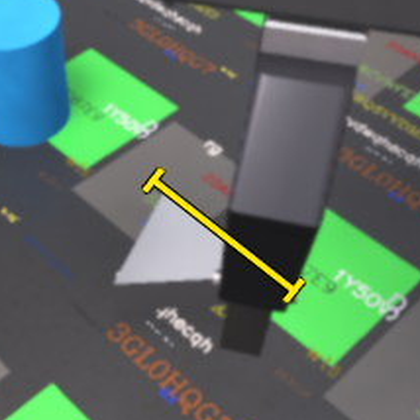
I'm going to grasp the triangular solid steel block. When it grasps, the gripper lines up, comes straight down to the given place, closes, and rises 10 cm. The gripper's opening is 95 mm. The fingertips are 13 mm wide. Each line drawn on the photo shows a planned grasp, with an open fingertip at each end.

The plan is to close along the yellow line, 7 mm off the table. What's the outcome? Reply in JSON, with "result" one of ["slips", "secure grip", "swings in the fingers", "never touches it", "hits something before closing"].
{"result": "never touches it"}
